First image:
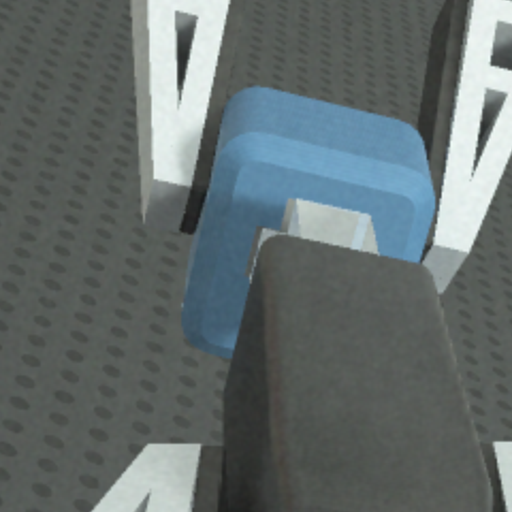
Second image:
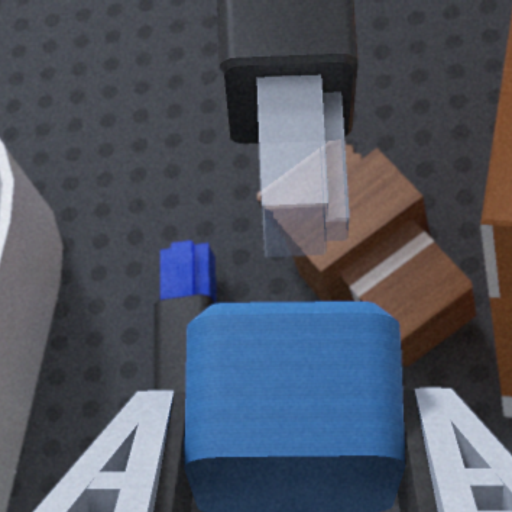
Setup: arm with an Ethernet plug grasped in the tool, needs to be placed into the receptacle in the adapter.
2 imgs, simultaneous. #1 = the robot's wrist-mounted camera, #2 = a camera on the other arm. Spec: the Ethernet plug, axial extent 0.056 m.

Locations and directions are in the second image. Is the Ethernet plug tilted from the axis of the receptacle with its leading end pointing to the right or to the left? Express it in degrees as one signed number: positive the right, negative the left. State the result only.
2
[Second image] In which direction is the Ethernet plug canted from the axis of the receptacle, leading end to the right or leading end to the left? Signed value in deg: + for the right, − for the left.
2
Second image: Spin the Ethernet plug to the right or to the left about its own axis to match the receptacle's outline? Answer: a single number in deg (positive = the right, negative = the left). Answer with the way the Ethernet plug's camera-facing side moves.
0
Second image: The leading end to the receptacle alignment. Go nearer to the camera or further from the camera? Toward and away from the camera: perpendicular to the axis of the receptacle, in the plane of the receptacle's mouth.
Further
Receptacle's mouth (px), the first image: [308, 264]
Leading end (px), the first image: [317, 266]
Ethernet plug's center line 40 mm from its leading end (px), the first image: [346, 493]
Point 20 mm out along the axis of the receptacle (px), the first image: [311, 356]
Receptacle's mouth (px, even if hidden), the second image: [293, 336]
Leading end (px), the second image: [295, 232]
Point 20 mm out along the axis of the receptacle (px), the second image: [291, 164]
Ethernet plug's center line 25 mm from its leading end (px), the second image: [285, 25]
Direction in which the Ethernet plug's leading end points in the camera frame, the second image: [0.04, 0.95, -0.30]
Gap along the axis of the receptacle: 9.8 mm
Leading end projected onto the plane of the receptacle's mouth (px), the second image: [296, 321]
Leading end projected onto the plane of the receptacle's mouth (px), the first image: [315, 225]
